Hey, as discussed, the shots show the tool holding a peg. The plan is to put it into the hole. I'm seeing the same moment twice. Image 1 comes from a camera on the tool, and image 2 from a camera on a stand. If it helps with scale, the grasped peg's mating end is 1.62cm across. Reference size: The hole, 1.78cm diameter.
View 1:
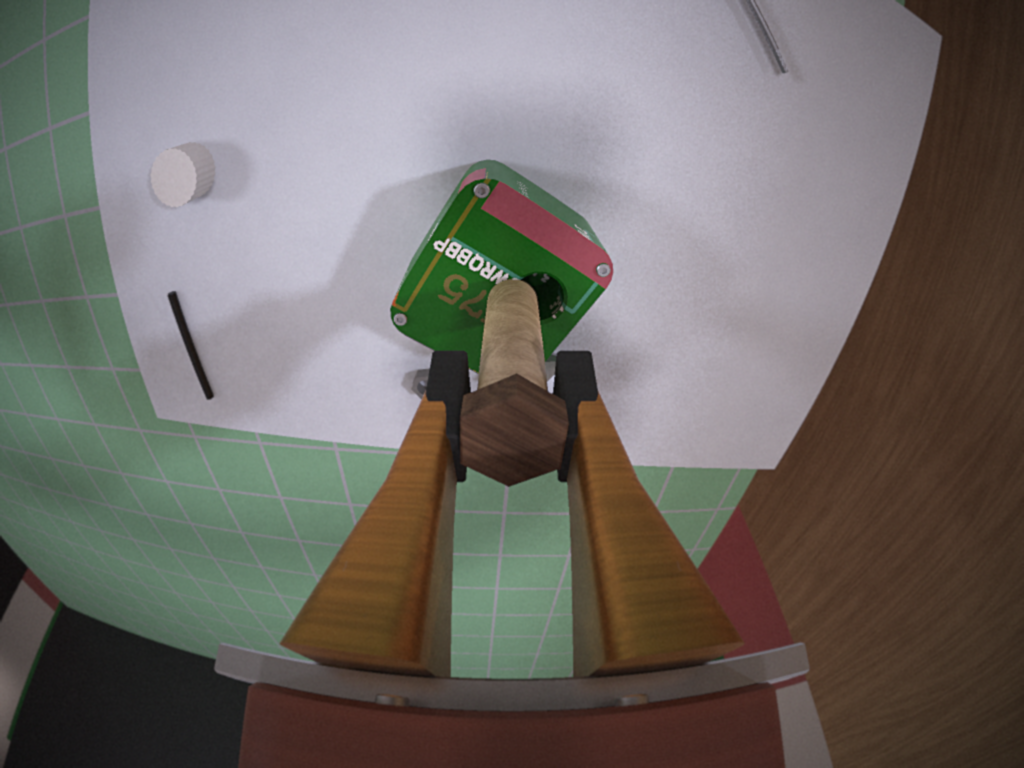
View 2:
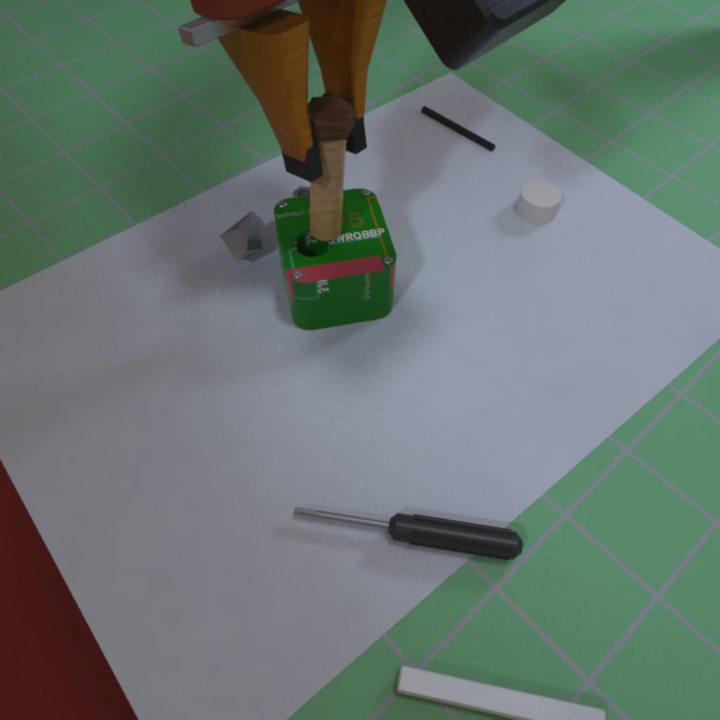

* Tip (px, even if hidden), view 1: (512, 300)
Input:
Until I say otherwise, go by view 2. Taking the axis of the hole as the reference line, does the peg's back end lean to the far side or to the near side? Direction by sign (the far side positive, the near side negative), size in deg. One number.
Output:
-1
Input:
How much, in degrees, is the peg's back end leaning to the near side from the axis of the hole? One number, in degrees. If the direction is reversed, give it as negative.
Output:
+1
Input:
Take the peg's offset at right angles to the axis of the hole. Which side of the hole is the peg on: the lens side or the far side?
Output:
the far side
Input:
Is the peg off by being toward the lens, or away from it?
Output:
Away from the lens, 5 mm.
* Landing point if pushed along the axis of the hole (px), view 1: (512, 297)
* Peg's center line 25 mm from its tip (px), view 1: (512, 333)
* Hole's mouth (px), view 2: (312, 242)
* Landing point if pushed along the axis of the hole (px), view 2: (325, 234)
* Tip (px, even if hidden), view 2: (325, 232)
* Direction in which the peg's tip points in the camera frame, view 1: [0.00, -0.54, 0.84]
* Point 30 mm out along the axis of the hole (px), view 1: (546, 345)
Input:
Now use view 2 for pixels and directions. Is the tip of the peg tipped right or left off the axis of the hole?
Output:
Left
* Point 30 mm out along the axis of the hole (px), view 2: (309, 198)
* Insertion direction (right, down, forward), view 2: [-0.01, 0.56, 0.83]
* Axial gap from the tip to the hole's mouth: 2 mm
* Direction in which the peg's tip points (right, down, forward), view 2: [-0.07, 0.54, 0.84]
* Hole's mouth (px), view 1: (538, 299)
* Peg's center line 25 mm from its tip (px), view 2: (326, 196)
